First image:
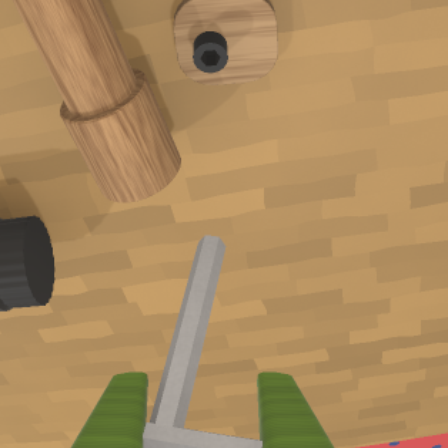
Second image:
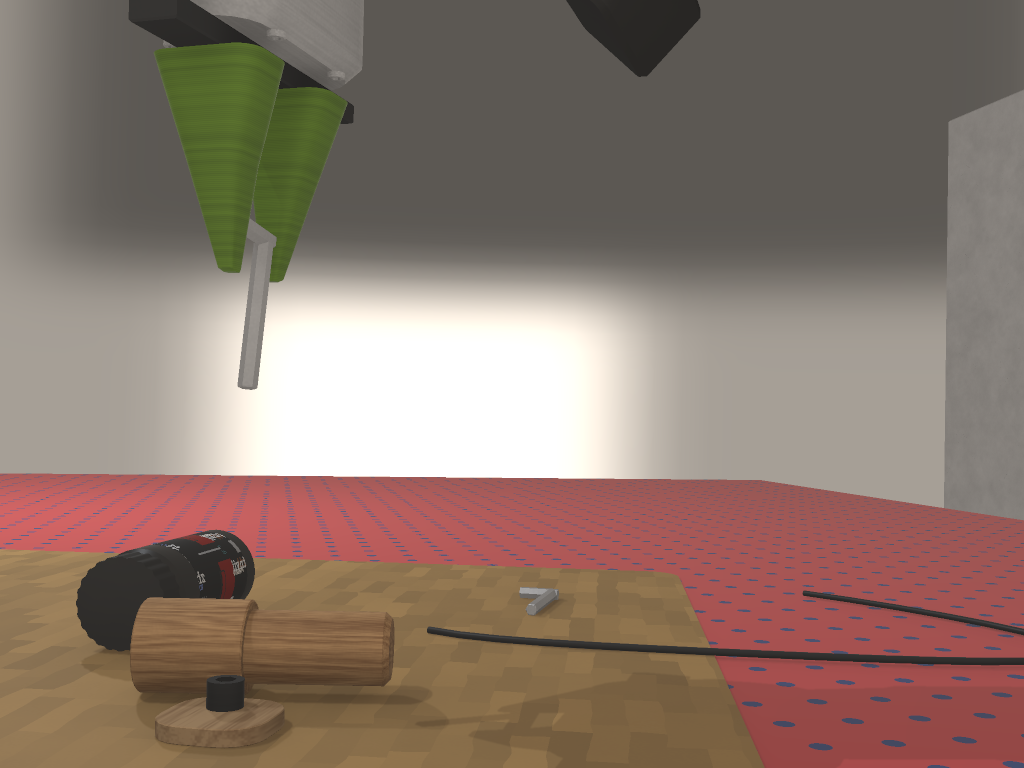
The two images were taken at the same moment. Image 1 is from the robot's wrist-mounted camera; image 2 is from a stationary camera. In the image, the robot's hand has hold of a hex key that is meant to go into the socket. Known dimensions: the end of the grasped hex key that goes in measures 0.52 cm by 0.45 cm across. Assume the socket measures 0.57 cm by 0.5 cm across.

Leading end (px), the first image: [212, 243]
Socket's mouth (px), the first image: [210, 58]
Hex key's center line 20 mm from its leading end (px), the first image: [191, 327]
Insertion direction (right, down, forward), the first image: [0.00, -0.69, 0.72]
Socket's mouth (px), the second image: [225, 679]
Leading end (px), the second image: [247, 388]
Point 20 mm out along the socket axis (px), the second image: [228, 602]
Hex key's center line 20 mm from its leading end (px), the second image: [255, 315]
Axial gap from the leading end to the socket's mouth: 76.8 mm
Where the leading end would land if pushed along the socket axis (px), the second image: [239, 680]
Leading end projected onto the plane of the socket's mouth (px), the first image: [209, 46]
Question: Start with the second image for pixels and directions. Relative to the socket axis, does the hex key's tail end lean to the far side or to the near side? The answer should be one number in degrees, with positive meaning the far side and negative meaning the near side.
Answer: 10
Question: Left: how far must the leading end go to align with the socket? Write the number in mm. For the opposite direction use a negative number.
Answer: 3.4
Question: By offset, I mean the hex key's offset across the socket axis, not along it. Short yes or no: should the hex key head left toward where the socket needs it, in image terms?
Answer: Yes
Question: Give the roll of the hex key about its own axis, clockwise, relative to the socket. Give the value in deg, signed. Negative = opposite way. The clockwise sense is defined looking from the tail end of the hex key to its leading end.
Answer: 6
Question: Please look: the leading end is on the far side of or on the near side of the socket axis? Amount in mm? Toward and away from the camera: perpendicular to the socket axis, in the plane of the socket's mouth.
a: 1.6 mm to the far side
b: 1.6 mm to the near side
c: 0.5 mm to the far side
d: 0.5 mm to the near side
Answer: b
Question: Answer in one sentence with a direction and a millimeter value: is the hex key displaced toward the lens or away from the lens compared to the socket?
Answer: It is displaced 1.6 mm toward the lens.
